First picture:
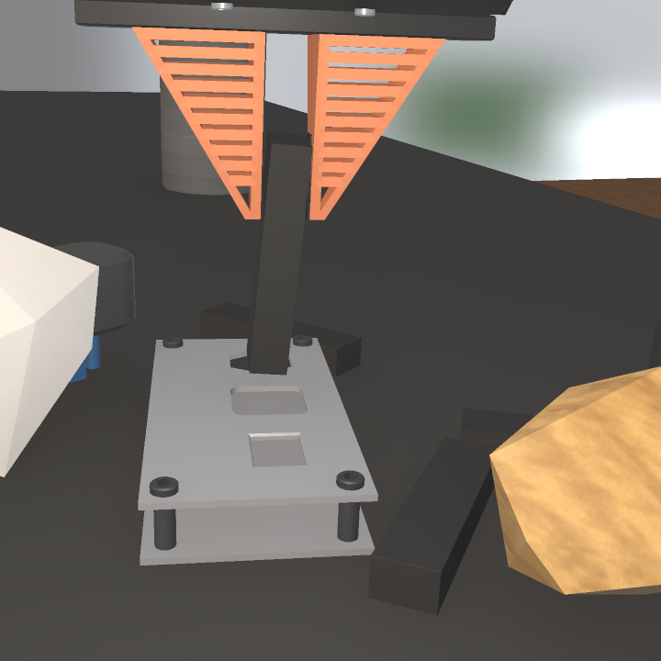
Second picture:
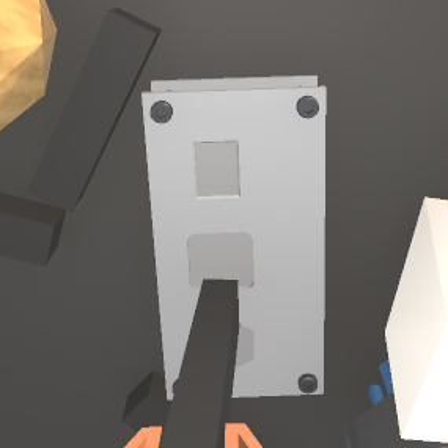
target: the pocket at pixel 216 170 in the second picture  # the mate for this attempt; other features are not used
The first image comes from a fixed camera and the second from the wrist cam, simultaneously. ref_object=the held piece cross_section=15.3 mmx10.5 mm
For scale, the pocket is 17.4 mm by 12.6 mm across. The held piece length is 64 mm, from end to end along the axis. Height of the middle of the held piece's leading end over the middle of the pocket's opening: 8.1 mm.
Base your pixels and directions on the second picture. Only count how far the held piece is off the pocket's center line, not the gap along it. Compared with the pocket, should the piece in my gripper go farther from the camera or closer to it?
It should go closer to the camera.
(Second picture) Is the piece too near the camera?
No
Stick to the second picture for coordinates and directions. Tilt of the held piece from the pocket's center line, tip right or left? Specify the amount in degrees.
Right, 5 deg
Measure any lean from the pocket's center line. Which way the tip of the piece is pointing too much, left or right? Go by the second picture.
It points too much to the right.
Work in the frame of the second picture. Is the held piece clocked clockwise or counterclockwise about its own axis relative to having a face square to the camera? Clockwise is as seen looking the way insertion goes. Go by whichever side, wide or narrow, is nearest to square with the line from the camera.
Counterclockwise
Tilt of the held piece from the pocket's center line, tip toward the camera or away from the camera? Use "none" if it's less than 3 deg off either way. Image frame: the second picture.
Away
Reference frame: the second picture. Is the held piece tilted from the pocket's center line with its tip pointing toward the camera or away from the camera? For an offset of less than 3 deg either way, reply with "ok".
Away
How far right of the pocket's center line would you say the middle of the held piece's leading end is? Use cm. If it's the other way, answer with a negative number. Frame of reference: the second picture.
+0.43
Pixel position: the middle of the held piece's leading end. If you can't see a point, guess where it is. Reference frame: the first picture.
[266, 362]
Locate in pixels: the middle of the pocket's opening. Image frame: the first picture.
[277, 448]
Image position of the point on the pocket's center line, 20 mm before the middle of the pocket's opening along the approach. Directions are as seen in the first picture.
[279, 374]
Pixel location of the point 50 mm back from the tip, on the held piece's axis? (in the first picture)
[283, 192]
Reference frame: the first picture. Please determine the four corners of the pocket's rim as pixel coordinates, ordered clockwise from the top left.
[250, 434], [299, 433], [307, 464], [254, 465]
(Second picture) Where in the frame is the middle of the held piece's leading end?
[221, 302]
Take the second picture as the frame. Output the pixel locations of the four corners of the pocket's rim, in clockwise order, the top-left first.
[194, 144], [236, 142], [238, 196], [197, 197]
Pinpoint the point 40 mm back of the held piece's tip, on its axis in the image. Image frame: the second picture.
[200, 422]
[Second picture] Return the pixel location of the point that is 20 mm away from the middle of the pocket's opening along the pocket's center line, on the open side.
[213, 203]
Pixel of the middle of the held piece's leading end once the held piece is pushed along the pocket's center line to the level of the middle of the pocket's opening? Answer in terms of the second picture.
[222, 284]
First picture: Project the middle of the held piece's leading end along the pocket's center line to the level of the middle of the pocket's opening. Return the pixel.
[265, 388]
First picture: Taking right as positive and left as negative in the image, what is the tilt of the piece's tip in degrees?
-5°
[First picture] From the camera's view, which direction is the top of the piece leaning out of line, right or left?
Right
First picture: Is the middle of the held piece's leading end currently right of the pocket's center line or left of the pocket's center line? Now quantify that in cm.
Left, 0.36 cm
